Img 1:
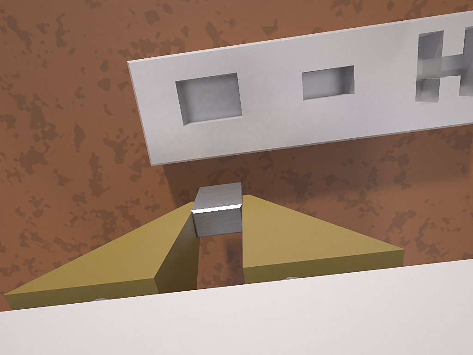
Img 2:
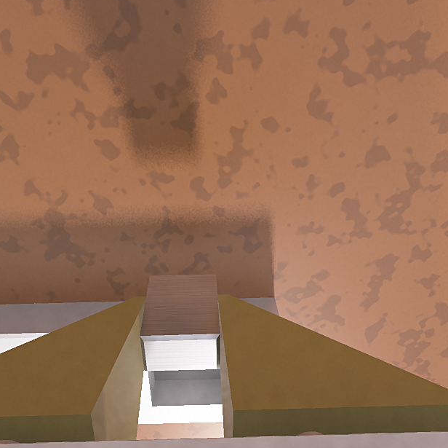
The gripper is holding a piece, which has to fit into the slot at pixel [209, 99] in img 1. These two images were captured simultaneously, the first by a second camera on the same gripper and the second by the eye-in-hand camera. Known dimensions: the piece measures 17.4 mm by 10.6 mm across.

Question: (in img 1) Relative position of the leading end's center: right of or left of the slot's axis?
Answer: Right
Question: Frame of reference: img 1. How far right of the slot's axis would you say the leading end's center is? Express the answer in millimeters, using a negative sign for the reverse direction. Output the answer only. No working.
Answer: +4.4
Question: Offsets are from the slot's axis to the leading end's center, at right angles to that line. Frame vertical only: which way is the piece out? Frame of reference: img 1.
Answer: Toward the bottom
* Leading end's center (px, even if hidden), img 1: (222, 195)
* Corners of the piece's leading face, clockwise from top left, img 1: (202, 188), (239, 183), (241, 203), (205, 207)
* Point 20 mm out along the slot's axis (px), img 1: (203, 102)
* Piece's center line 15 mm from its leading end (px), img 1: (220, 210)
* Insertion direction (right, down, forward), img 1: [0.00, -0.30, 0.95]
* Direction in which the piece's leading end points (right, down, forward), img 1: [0.00, -0.30, 0.95]
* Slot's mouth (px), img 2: (187, 387)
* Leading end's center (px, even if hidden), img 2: (183, 289)
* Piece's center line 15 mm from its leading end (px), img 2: (182, 325)
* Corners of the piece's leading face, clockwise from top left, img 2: (153, 276), (212, 275), (213, 302), (156, 303)
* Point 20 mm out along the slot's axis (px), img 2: (185, 441)
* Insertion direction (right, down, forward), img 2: [-0.02, -0.53, 0.85]
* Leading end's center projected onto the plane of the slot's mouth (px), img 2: (184, 285)
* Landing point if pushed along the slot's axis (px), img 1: (222, 194)
